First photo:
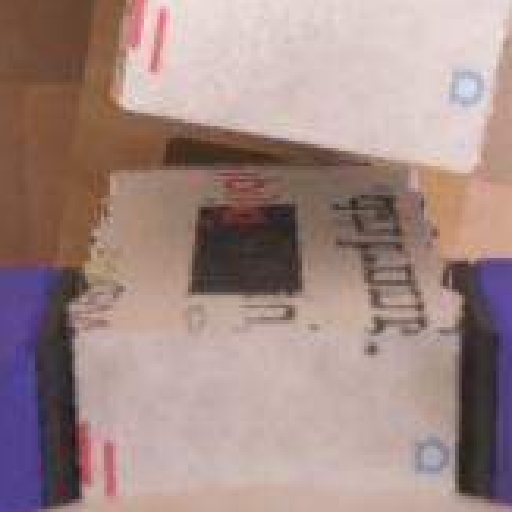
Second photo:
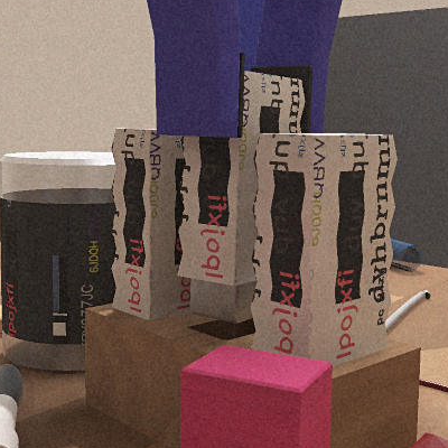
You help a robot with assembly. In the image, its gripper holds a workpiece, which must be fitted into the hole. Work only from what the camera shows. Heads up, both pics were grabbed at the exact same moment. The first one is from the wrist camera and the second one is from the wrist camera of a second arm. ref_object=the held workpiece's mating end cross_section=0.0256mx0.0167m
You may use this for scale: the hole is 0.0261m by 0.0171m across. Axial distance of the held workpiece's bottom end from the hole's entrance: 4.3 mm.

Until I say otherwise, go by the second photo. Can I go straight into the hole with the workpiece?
Not yet. Roll the workpiece 11° clockwise, as seen from its rear end. Then push it straight in.

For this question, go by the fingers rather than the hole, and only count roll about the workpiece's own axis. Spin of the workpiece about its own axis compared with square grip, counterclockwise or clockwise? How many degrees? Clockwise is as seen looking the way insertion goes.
0°
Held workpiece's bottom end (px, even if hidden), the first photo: (264, 231)
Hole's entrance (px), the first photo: (264, 224)
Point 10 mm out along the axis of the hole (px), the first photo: (262, 245)
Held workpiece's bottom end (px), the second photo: (238, 310)
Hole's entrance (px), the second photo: (238, 325)
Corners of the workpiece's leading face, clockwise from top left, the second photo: (190, 313), (239, 299), (283, 308), (236, 323)
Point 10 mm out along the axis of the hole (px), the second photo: (239, 291)
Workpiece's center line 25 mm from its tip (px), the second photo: (241, 225)
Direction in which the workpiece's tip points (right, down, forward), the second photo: [-0.03, 0.99, 0.10]
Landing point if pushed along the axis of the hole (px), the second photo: (238, 325)
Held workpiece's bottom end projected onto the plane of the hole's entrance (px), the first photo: (265, 222)

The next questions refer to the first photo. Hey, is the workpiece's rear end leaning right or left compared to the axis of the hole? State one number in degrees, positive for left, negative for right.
-2

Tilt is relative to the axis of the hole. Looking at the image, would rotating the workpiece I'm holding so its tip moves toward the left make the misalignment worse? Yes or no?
Yes
